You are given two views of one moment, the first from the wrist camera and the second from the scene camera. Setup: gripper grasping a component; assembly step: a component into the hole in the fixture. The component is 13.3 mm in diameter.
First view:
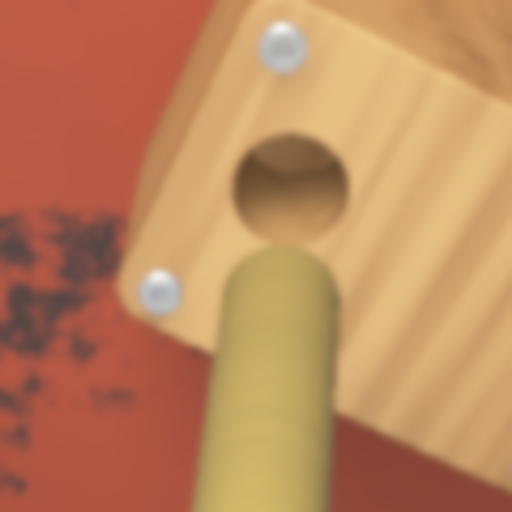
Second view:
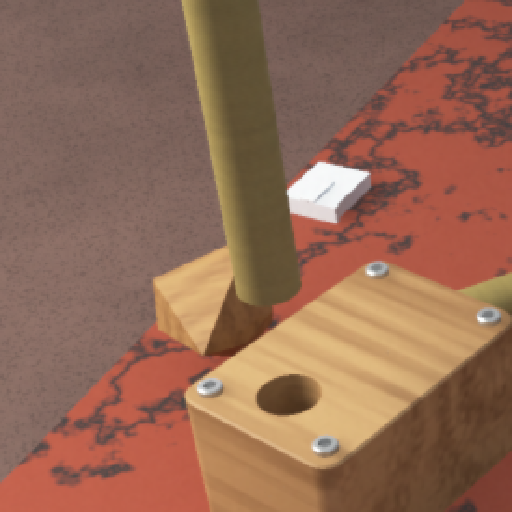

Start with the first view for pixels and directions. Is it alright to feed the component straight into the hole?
Yes. It's lined up and straight, so slide it straight in.
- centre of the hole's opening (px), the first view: (290, 191)
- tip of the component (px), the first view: (281, 301)
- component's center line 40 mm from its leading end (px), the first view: (261, 501)
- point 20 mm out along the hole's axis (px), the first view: (283, 269)
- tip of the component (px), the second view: (269, 287)
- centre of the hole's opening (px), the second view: (289, 394)
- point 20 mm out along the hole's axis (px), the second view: (276, 320)
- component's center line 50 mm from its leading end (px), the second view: (231, 65)
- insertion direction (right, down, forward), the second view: [0.02, 0.78, 0.62]
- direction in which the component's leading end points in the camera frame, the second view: [0.02, 0.78, 0.63]
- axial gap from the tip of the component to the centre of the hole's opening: 28.3 mm
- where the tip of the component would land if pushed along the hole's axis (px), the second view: (286, 394)
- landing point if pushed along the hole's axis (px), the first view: (290, 187)
